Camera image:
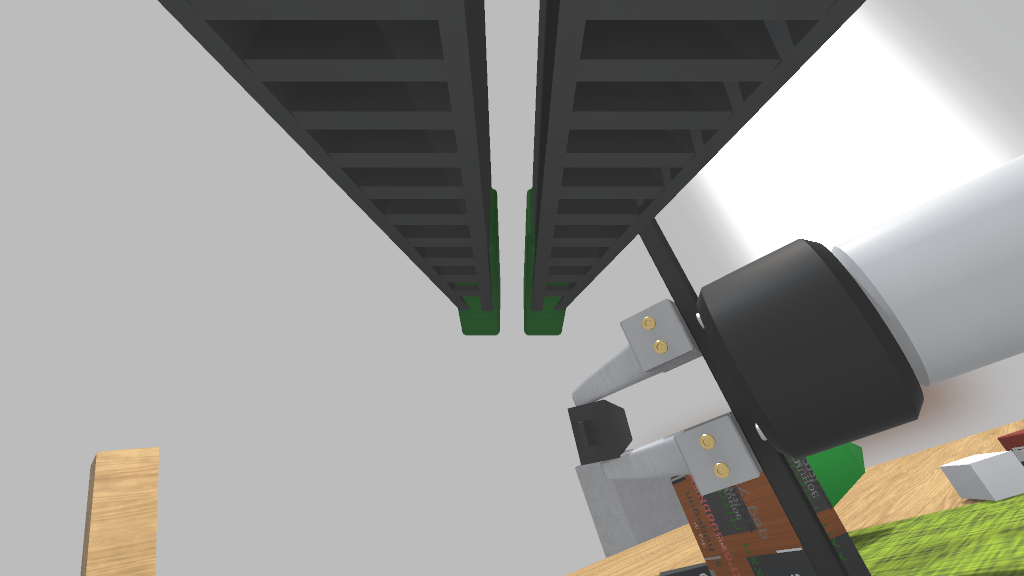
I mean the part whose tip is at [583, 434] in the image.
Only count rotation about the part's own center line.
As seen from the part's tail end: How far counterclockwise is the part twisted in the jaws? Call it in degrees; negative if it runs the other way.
9
